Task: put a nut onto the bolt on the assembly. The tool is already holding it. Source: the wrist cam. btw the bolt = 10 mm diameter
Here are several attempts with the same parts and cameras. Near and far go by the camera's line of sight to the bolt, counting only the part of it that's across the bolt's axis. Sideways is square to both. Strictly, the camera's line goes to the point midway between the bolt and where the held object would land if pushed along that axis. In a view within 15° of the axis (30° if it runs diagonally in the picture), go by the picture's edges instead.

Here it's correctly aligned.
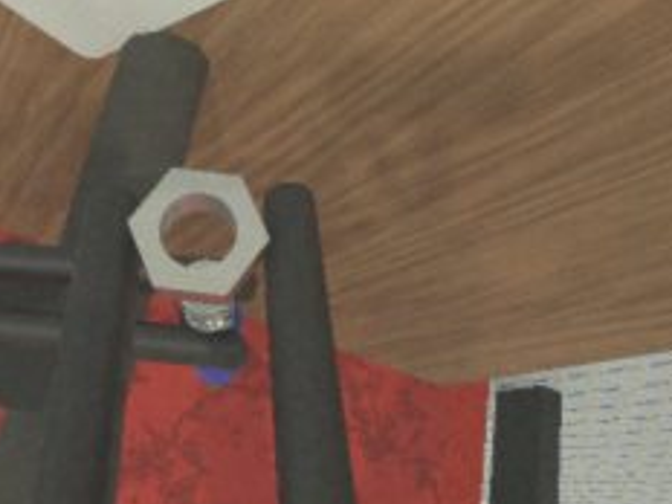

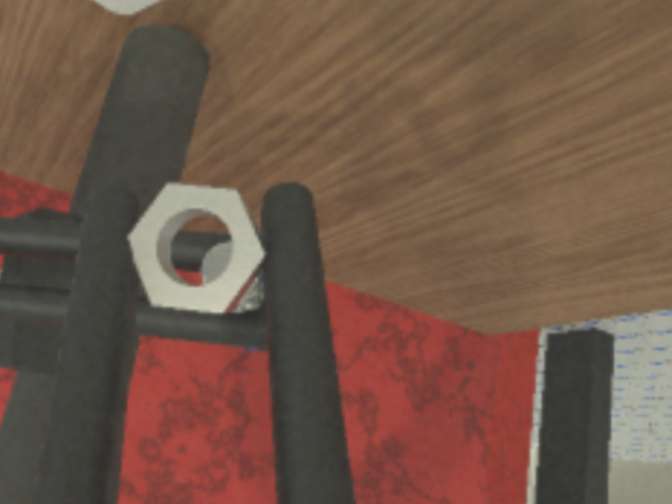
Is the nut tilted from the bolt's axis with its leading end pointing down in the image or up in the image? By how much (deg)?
Up, 5.7 degrees

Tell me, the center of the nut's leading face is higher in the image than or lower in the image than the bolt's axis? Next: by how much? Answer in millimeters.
Lower, 0.5 mm
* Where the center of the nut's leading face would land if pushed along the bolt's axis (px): (217, 273)

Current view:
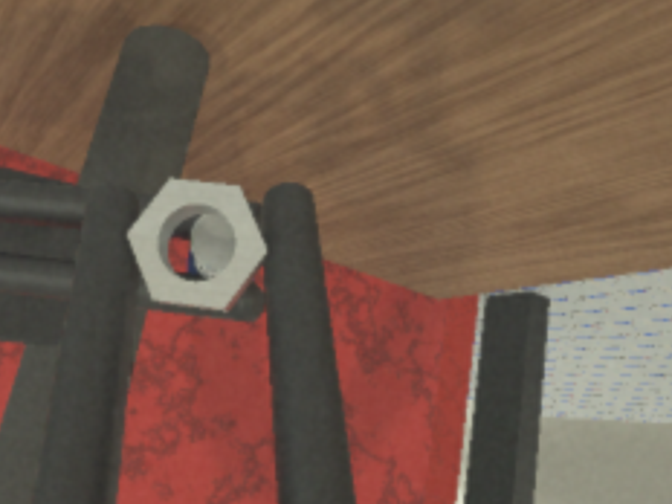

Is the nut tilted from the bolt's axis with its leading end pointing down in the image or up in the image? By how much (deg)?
Up, 0.2 degrees

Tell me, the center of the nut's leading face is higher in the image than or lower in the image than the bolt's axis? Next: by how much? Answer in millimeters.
Lower, 2.9 mm
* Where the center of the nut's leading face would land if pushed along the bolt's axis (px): (205, 258)

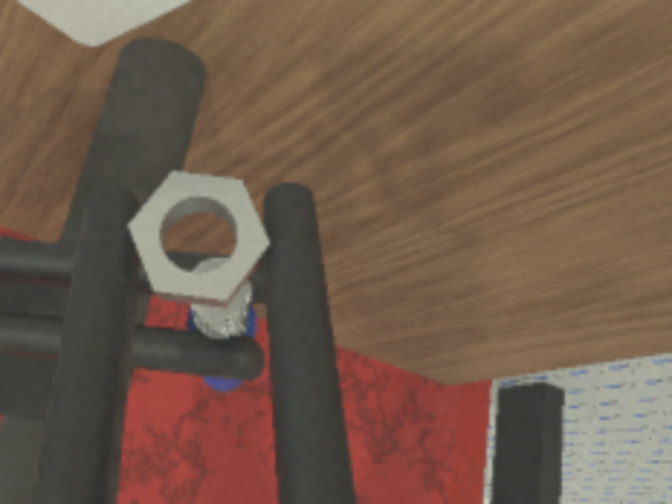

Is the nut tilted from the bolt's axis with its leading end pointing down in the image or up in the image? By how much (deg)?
Up, 2.0 degrees

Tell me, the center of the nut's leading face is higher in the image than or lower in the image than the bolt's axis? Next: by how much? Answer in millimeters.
Higher, 3.5 mm
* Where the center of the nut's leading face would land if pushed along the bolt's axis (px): (203, 265)

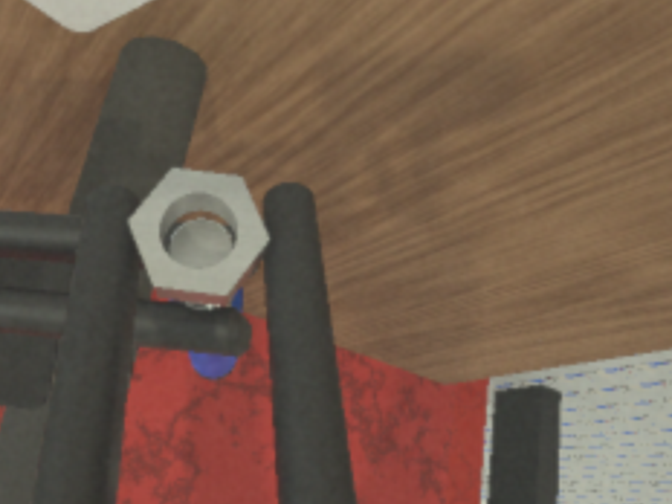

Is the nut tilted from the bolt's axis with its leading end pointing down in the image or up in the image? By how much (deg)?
0.0 degrees

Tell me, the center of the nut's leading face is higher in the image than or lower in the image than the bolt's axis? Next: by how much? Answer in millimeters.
Lower, 0.1 mm
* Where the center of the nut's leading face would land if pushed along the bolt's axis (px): (200, 251)

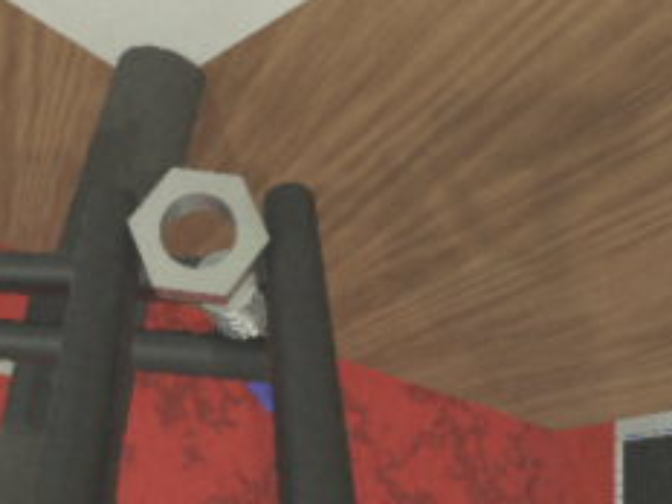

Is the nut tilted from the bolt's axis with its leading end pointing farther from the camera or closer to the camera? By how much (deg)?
Farther, 6.4 degrees

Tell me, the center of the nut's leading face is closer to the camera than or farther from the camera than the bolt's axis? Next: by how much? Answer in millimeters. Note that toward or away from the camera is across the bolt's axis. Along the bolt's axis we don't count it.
Farther, 1.8 mm
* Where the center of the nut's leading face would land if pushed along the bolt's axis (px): (215, 272)

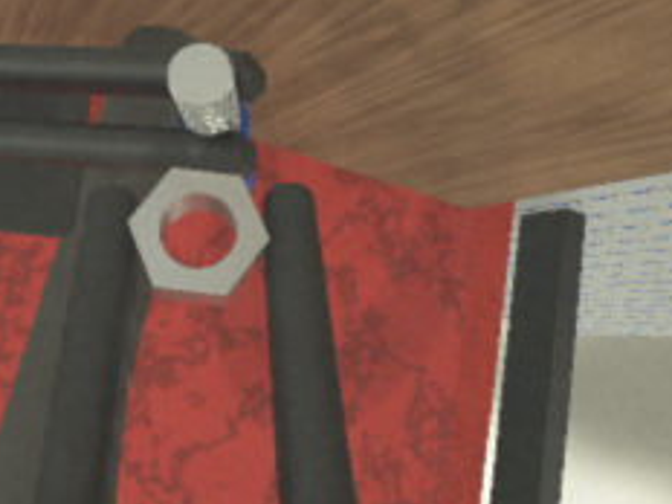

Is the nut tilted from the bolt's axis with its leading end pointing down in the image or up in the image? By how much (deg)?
Down, 11.6 degrees

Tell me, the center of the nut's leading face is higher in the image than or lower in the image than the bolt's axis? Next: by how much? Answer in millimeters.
Lower, 24.8 mm
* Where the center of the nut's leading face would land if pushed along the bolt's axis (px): (201, 246)

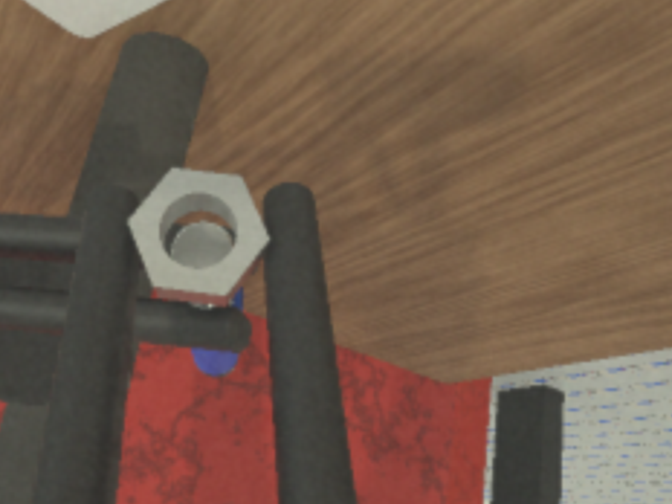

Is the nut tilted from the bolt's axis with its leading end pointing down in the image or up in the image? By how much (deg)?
0.0 degrees

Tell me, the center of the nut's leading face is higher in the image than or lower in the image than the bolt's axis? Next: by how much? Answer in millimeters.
Lower, 1.5 mm
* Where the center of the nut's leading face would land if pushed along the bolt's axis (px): (202, 262)
